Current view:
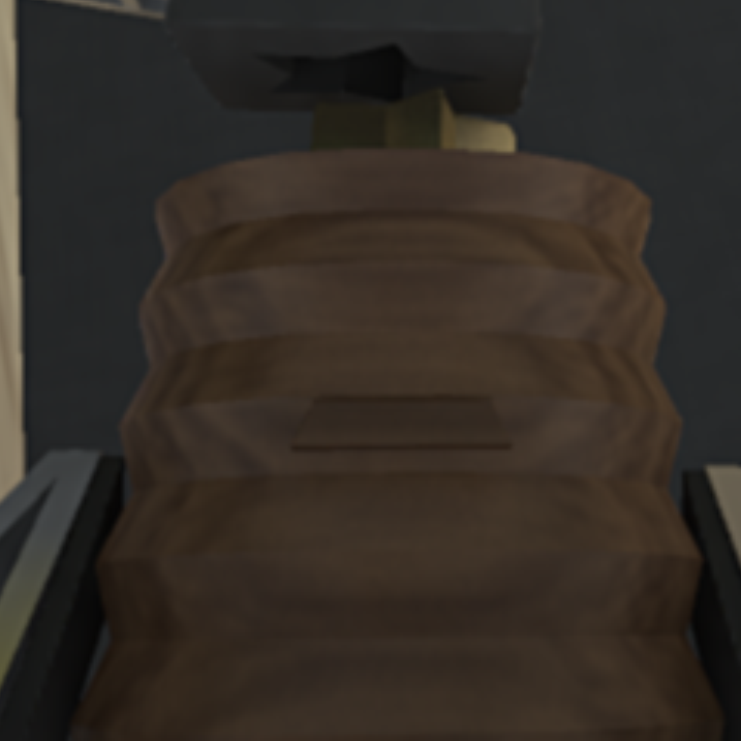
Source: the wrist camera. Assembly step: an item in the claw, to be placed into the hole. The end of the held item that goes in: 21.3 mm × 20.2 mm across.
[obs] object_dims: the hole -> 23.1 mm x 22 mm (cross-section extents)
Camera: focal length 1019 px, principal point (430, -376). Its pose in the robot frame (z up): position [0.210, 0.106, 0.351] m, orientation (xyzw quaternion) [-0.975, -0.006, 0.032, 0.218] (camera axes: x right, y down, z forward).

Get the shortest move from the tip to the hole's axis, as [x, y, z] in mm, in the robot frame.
[-3.6, 2.3, 10.6]
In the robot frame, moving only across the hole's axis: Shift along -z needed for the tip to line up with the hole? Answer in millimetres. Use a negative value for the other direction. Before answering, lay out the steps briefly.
Move right ≈ -4.7 mm, along [0.99, 0.00, -0.10]
Move farther from the camera ≈ -10.5 mm, along [-0.10, -0.22, -0.97]
z: -4.7 × -0.1 + -10.5 × -0.97 = 10.7 mm
Answer: -10.7
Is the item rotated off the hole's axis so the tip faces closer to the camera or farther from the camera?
farther
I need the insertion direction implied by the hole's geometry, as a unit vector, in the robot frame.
[-0.02, 0.98, -0.22]
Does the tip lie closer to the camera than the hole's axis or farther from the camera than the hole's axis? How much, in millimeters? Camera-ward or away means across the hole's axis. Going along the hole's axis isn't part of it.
farther, 10.5 mm
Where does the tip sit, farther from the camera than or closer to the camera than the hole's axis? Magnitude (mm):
farther, 10.5 mm
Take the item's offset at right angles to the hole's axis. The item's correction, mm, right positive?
-4.7 mm
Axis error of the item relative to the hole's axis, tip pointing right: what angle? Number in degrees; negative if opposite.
-1
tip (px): (405, 125)
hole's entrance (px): (360, 76)
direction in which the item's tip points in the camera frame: [-0.01, -0.71, 0.71]
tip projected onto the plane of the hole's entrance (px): (406, 103)
